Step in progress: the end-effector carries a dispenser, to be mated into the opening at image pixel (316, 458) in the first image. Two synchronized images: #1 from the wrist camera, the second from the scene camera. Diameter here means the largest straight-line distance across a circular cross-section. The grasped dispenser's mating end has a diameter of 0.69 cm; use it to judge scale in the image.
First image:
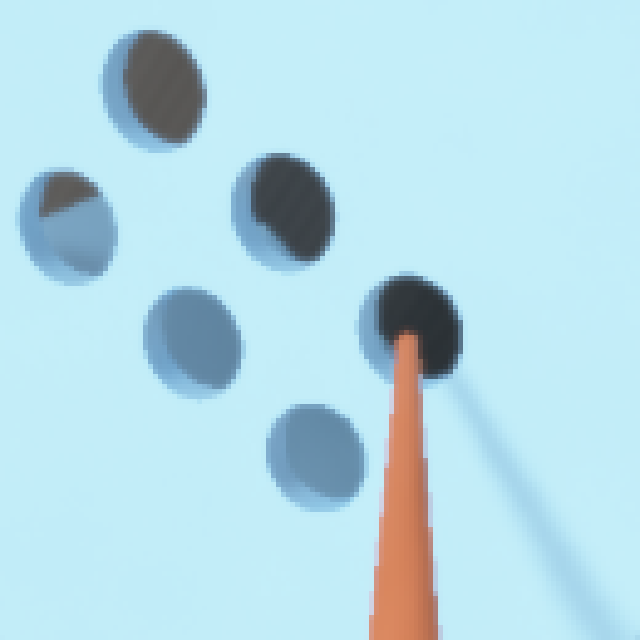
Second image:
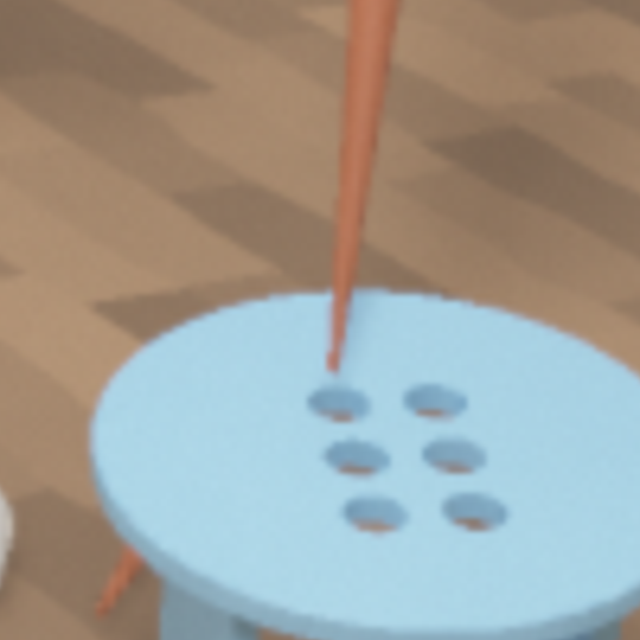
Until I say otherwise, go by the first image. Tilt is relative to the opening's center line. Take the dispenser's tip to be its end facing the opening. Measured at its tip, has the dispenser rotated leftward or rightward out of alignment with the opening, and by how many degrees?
Leftward, 18°
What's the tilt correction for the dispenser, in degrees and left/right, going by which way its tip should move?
18° right
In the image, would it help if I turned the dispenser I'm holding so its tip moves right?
Yes
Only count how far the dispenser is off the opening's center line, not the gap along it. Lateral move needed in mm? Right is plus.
-8.1 mm
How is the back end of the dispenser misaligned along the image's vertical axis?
Tilted down
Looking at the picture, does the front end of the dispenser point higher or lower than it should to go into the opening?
higher
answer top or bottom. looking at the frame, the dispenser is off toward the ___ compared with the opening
top
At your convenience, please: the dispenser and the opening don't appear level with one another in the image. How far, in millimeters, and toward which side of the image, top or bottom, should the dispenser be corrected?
Toward the bottom, 9.1 mm
